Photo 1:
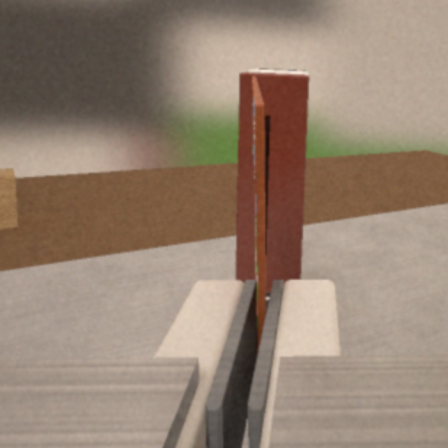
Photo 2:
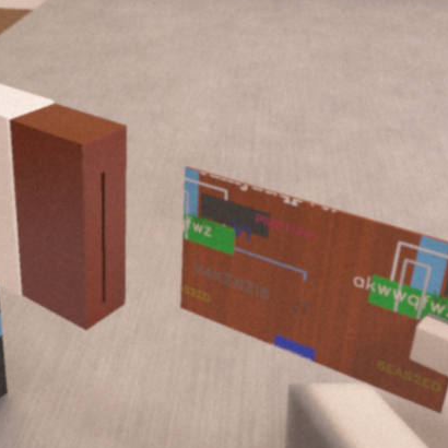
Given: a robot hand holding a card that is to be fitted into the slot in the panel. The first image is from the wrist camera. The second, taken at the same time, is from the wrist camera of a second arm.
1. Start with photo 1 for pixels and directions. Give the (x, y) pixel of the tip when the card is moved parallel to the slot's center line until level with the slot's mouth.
(263,154)
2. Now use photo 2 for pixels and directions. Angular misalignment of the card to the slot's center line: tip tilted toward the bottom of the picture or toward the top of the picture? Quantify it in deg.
3° down
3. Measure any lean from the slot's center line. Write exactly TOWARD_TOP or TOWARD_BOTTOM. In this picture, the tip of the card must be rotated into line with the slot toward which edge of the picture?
TOWARD_TOP
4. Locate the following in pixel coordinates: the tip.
(182,240)
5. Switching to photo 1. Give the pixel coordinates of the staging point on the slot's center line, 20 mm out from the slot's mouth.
(261,212)
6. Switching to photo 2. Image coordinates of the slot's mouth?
(103,240)
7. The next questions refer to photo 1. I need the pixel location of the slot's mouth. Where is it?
(265,195)
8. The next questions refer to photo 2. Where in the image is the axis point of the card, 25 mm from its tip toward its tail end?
(252,265)
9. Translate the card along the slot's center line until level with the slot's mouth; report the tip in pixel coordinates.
(101,207)
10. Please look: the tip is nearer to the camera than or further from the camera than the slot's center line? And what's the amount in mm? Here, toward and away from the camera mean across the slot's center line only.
9 mm nearer
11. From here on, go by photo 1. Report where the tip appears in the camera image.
(255,177)
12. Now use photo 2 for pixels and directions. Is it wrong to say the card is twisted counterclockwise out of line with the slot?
No
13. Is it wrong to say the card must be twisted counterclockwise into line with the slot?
Yes
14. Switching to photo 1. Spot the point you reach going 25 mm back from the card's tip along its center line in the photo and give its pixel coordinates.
(256,203)
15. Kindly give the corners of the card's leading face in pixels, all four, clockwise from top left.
(252,81), (255,81), (258,268), (255,268)
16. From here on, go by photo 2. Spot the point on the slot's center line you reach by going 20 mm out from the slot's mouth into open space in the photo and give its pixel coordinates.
(146,259)
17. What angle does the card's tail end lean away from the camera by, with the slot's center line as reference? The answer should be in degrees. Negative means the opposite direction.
4
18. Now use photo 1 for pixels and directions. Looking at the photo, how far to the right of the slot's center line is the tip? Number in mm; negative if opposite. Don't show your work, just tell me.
0
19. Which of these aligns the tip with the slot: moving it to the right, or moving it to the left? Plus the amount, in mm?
0 mm
